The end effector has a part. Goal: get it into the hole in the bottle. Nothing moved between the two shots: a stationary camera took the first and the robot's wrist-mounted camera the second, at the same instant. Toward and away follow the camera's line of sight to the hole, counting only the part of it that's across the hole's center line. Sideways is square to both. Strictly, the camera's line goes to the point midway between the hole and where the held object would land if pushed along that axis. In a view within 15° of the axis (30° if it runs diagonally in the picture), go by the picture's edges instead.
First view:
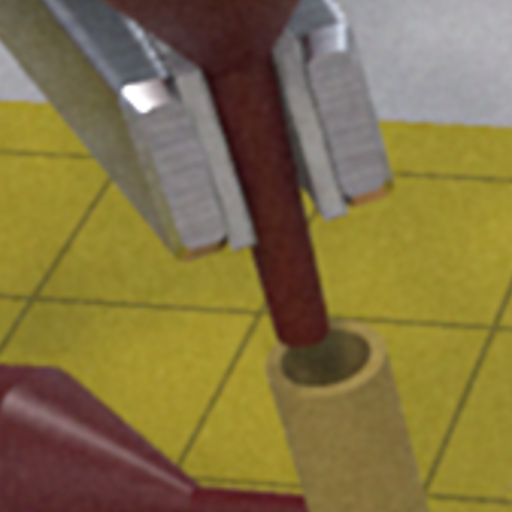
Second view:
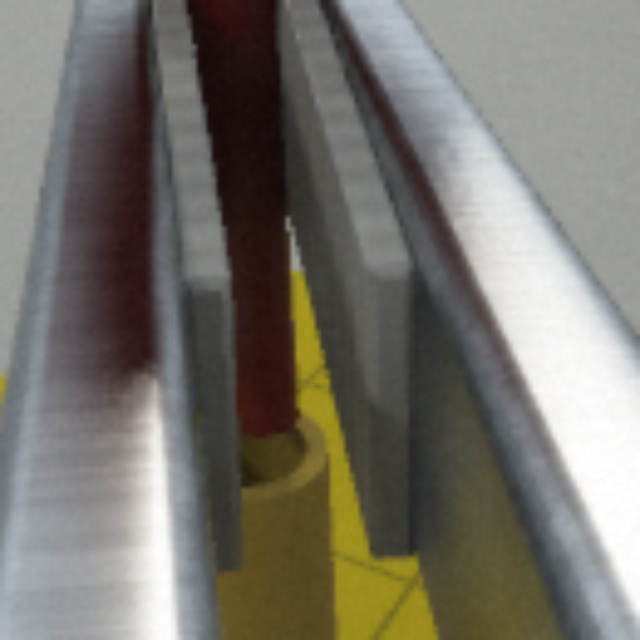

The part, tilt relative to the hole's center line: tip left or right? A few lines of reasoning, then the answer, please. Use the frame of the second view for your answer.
Tip at (261, 415)
30 mm back along its center line: (228, 5)
If it were straight, that would be at (240, 10)
The difference has a component of 11.5 px left
At about 14.48 px/mm, that's 11.5 / 14.48 = 0.8 mm
Its back end leans asin(0.8 / 30) = 2° that way, so its tip points right
So: right

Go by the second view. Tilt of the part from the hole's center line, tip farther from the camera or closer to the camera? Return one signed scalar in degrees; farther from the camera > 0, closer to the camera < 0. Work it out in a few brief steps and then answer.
If it were straight, the part would be seen about 58° from end-on
It's seen about 60° from end-on
Its back end leans 60 - 58 = 2° farther from the camera, so its tip points closer to the camera
So: -2

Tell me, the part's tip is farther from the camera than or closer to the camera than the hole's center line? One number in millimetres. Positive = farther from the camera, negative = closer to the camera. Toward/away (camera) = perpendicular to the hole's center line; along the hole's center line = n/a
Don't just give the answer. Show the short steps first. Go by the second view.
The second view: tip at (261, 415), hole at (245, 447)
The first view: tip at (303, 330), hole at (325, 357)
Let g be the gap along the axis, d the offset away from the second view's camera, and s the offset to the right in the second view
s ≈ 1.3 mm
In the second view it looks 2.0 mm out along the axis: 0.83 g + 0.55 d = 2.0
In the first view it looks 3.1 mm out along the axis: 0.79 g - 0.61 d - 0.04 s = 3.1
Solving: g = 3.1 mm, d = -1.1 mm
So: -1.1
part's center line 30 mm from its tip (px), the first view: (237, 70)
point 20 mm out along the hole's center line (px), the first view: (277, 190)
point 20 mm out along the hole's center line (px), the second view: (231, 185)
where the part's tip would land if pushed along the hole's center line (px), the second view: (263, 456)
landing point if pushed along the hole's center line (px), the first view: (310, 354)

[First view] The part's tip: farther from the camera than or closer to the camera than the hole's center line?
farther
